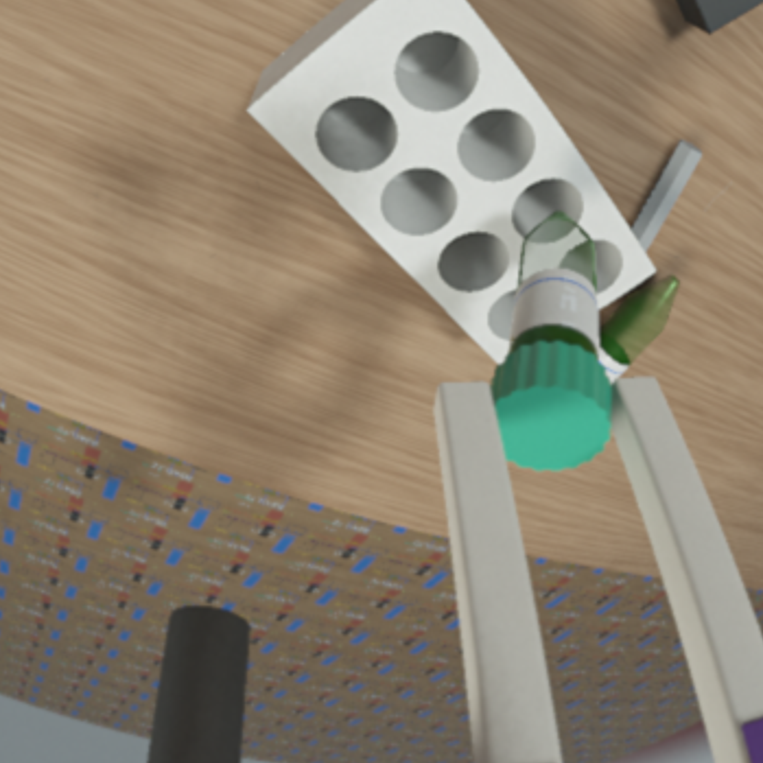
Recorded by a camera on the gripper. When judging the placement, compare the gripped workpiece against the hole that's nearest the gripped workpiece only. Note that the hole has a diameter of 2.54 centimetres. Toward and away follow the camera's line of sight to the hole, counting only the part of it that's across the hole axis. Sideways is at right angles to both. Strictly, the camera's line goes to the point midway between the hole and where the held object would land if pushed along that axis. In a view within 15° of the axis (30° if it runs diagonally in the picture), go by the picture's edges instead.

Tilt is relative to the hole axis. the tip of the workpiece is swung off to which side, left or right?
right
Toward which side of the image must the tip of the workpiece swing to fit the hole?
Left
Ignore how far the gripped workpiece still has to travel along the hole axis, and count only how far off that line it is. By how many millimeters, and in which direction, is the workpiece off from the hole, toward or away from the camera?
3.2 mm toward the camera
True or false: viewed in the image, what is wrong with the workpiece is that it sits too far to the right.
True
